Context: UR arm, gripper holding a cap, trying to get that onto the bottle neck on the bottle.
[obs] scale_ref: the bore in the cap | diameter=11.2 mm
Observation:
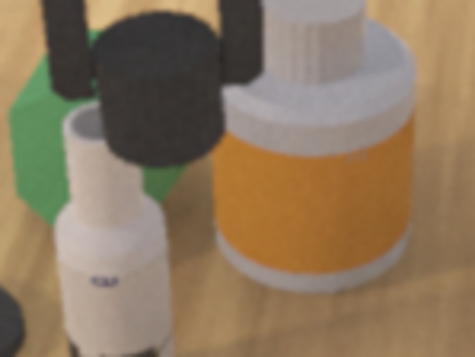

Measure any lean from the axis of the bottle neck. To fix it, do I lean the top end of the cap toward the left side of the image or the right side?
Right side
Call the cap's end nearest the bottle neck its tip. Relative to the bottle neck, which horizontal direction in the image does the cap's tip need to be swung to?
Left
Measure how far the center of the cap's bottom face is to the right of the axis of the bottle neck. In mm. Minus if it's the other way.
9
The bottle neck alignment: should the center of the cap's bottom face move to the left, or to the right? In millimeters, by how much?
left, 9 mm
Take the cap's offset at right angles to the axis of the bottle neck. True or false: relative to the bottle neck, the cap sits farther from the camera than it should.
False
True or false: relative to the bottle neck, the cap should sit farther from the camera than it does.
True
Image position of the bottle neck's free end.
[100, 122]
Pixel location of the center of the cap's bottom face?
[165, 131]
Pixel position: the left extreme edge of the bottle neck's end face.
[63, 125]
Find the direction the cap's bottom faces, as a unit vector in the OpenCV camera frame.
[0.03, 0.82, 0.58]
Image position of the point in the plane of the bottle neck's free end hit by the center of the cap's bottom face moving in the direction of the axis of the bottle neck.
[169, 187]
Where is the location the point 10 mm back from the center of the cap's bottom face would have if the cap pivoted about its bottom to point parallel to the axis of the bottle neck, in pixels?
[161, 68]
